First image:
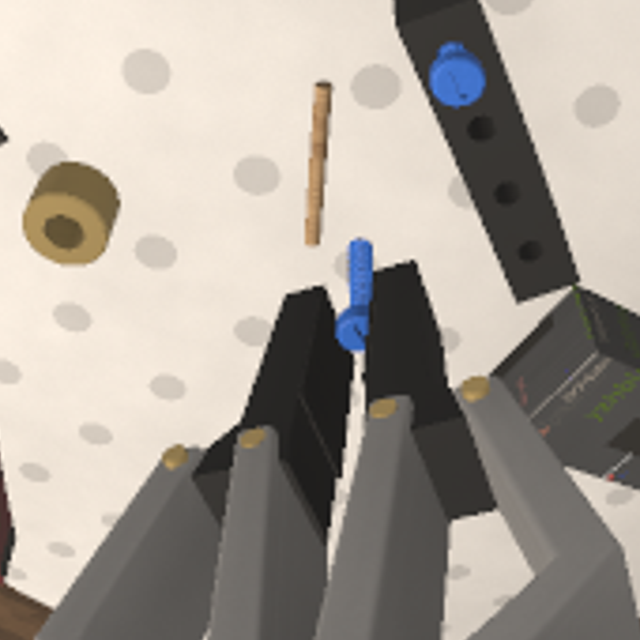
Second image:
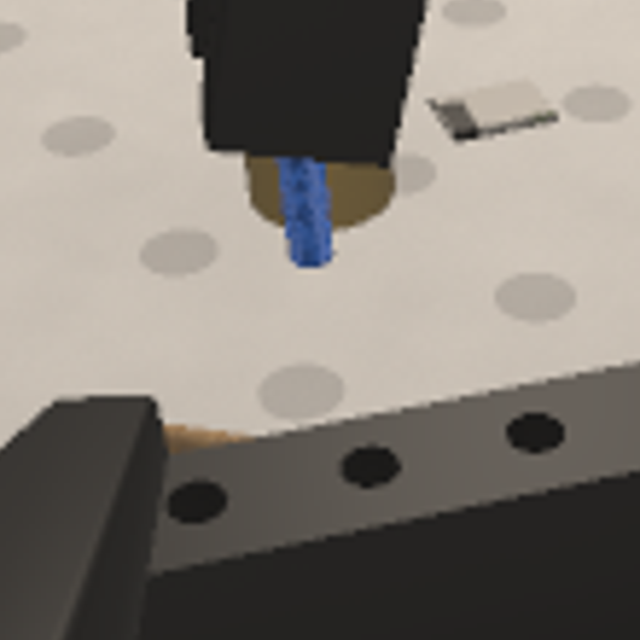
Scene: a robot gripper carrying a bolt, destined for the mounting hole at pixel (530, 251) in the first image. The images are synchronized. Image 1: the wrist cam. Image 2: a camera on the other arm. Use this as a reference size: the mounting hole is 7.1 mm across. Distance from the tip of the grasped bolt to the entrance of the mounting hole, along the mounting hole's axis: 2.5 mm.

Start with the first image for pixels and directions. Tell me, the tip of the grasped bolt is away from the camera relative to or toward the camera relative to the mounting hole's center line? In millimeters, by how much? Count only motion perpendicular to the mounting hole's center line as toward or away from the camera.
toward, 12.3 mm

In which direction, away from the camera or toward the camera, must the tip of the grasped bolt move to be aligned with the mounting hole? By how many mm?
away, 12.3 mm

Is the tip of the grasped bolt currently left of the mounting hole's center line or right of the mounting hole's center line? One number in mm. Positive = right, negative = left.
-42.6

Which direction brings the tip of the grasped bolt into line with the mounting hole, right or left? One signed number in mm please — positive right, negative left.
42.6
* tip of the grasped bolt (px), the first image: (360, 246)
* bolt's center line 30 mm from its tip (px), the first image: (362, 331)
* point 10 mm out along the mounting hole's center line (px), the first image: (537, 276)
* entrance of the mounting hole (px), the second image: (196, 502)
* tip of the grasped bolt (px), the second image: (311, 256)
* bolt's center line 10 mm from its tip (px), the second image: (304, 191)
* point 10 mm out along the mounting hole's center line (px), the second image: (184, 436)
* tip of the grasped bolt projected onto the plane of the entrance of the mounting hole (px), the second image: (312, 272)
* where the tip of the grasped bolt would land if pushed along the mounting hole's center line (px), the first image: (360, 240)
